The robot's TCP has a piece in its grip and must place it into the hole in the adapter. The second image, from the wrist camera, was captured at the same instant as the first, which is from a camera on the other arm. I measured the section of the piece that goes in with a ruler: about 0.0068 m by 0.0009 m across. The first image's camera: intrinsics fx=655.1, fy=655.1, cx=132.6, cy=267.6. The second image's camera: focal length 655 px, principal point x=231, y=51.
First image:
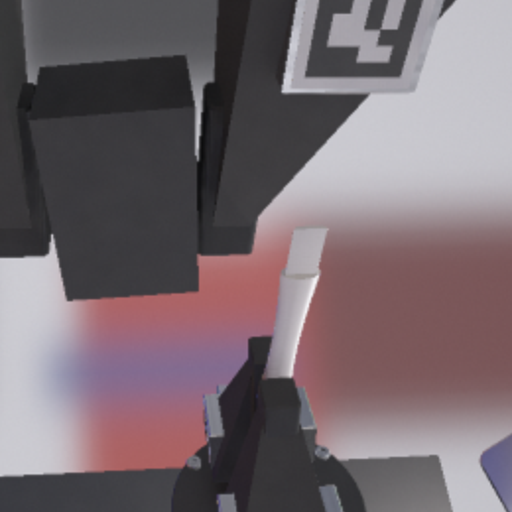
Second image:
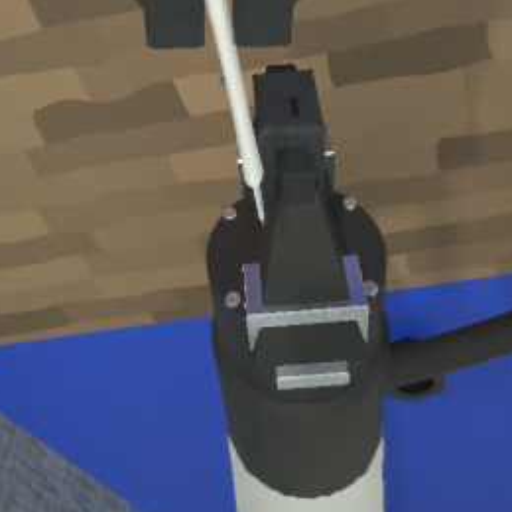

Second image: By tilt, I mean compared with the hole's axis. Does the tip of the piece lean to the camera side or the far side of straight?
It leans to the camera side, by 2°.
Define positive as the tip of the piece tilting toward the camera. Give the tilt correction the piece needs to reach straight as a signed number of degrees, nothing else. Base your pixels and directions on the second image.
-2
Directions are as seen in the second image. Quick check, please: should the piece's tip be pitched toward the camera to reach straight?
No
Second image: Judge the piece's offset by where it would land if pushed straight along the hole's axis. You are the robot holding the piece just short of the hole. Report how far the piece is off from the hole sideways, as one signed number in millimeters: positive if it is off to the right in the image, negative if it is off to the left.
-9.6 mm
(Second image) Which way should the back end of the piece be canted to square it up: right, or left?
It should be canted right.
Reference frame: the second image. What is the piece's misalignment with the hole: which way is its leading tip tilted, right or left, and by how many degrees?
Right, 4 degrees
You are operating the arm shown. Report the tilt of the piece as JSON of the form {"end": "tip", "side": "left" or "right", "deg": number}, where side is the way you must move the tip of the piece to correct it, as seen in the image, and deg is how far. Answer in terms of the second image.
{"end": "tip", "side": "left", "deg": 4}
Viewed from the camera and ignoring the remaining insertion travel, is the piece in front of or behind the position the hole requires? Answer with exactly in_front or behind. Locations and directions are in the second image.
in_front
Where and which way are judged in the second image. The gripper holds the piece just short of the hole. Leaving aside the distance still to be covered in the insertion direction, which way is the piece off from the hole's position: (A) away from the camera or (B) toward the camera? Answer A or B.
B
